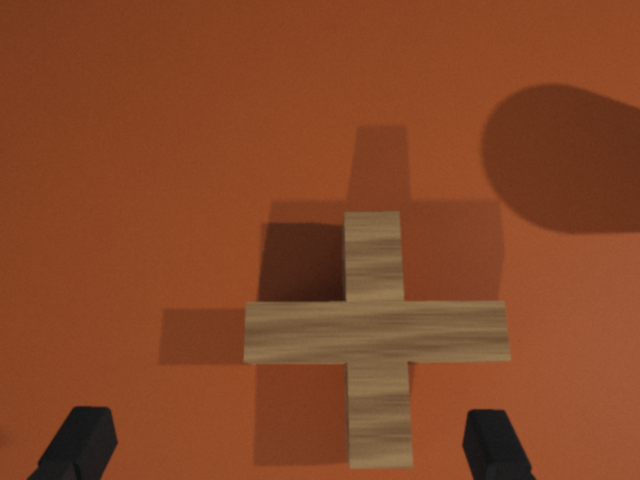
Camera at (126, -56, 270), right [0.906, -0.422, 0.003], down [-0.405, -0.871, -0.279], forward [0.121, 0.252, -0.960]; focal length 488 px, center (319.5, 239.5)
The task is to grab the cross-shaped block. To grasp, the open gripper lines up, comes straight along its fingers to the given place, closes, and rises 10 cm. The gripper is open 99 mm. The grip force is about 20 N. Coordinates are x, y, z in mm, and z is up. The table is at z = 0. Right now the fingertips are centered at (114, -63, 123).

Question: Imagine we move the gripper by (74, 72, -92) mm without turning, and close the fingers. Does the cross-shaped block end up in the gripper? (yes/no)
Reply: yes
